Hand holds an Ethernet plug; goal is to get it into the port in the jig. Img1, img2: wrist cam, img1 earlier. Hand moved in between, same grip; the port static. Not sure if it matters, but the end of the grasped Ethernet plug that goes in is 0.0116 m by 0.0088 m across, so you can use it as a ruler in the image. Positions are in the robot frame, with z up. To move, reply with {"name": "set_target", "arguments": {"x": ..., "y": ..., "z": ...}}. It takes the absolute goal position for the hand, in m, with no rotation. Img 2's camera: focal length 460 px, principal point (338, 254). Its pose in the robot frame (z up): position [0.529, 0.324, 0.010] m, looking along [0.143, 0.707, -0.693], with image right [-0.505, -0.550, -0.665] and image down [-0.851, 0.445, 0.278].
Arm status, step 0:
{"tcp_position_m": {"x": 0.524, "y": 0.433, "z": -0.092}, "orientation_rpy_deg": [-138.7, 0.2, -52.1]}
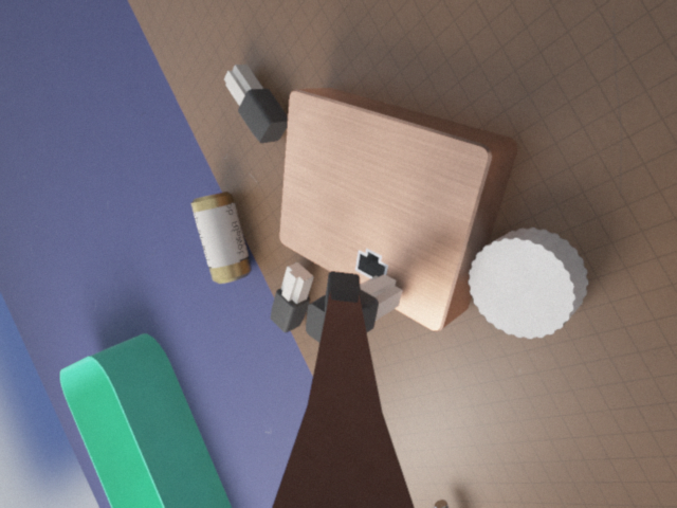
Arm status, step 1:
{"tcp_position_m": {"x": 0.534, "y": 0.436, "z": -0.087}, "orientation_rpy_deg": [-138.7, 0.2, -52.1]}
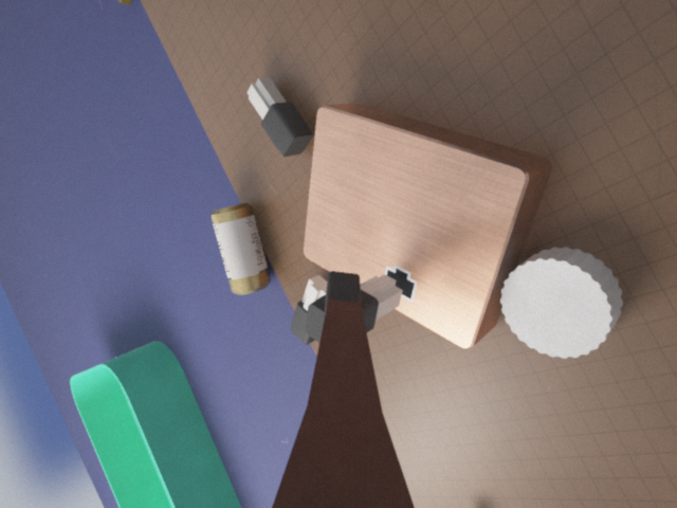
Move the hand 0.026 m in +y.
{"name": "set_target", "arguments": {"x": 0.534, "y": 0.462, "z": -0.087}}
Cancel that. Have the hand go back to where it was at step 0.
{"name": "set_target", "arguments": {"x": 0.524, "y": 0.433, "z": -0.092}}
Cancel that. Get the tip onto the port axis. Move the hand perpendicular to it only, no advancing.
{"name": "set_target", "arguments": {"x": 0.534, "y": 0.436, "z": -0.087}}
